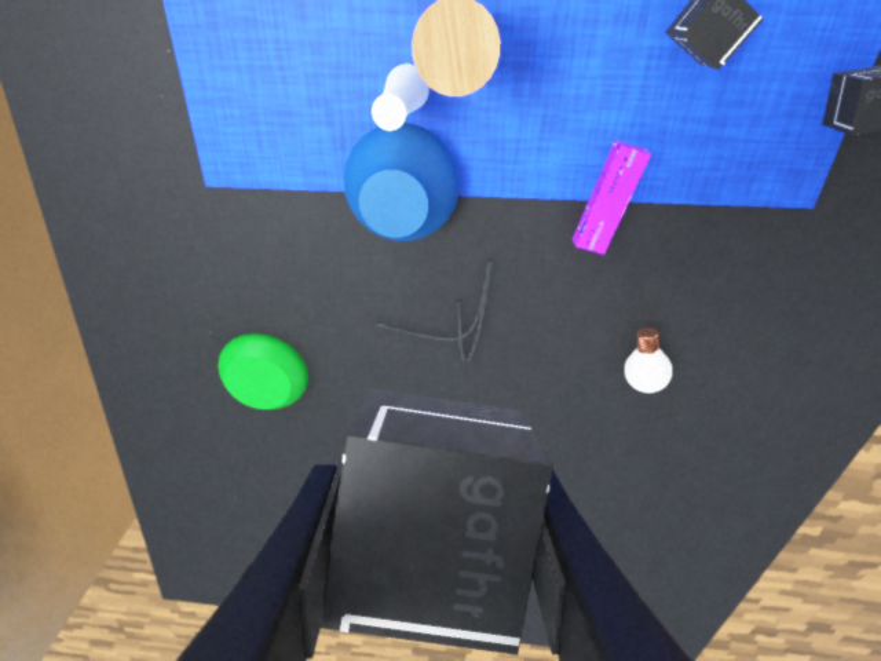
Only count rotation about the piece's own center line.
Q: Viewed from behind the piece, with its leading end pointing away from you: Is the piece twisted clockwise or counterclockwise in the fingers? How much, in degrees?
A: Clockwise, 9°
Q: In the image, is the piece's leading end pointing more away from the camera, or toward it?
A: Away
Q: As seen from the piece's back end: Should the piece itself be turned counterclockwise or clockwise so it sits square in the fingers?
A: Counterclockwise
